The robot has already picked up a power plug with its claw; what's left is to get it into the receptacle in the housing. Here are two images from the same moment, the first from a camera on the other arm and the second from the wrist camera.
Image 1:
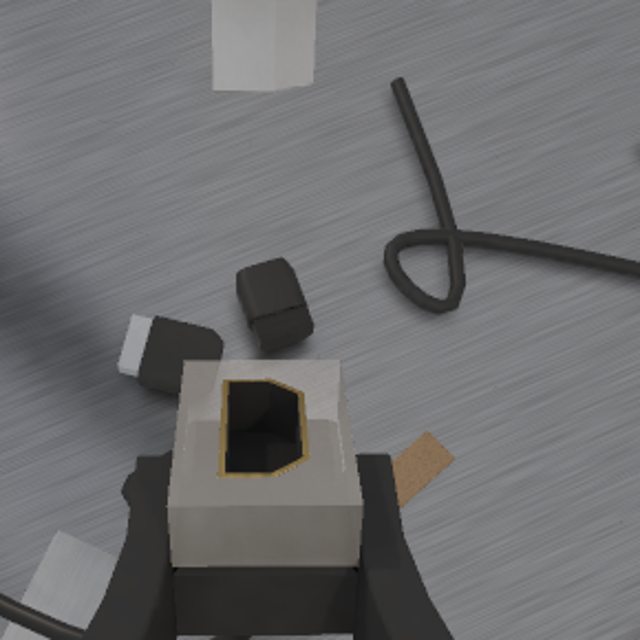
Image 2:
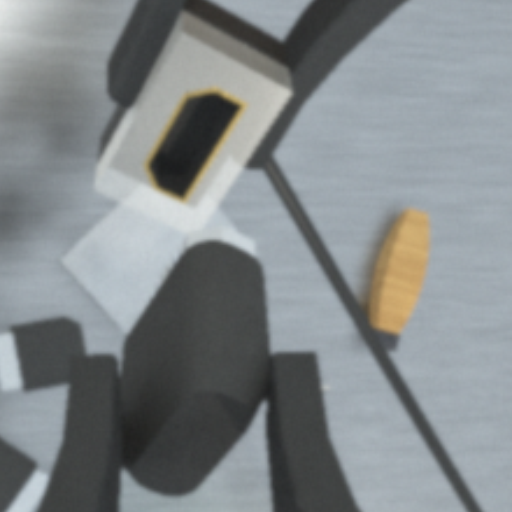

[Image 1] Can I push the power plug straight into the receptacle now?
Yes. It's lined up and straight, so slide it straight in.
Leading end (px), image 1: [263, 66]
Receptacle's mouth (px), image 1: [263, 424]
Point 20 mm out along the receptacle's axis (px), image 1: [263, 289]
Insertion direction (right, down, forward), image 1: [0.01, 0.79, 0.62]
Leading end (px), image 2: [191, 279]
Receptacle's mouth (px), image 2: [189, 143]
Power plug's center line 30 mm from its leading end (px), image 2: [190, 402]
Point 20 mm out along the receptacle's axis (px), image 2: [190, 197]
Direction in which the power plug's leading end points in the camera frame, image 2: [0.02, -0.72, 0.70]
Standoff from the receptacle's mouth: 45.7 mm
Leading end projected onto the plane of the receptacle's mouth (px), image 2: [189, 142]
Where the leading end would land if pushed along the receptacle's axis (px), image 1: [263, 424]
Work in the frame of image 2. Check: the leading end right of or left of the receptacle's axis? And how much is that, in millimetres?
0.0 mm
